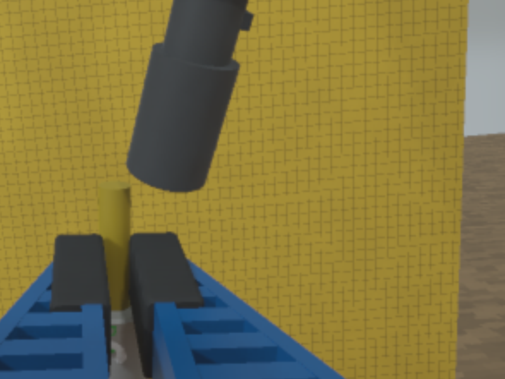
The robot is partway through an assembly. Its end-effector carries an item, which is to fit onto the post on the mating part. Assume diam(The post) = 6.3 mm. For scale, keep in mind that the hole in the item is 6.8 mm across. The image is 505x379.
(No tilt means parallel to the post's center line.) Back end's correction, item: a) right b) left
b
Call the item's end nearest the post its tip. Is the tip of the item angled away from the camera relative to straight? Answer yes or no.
yes
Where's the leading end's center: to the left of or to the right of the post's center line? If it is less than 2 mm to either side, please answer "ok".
Right
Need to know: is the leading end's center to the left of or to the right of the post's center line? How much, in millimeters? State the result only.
9.4 mm right
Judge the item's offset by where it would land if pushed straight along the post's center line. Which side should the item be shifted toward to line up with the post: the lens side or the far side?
the far side
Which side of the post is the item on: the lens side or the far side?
the lens side
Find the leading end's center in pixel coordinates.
[165, 172]
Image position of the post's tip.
[114, 185]
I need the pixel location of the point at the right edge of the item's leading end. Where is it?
[205, 180]
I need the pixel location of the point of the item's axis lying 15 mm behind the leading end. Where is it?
[185, 95]
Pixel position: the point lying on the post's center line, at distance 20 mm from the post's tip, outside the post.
[114, 80]
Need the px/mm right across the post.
5.2
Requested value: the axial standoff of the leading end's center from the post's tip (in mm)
3.7
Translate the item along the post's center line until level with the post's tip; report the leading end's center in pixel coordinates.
[165, 192]
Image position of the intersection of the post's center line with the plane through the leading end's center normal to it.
[114, 166]
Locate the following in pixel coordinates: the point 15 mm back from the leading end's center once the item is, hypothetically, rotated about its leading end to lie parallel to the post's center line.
[166, 89]
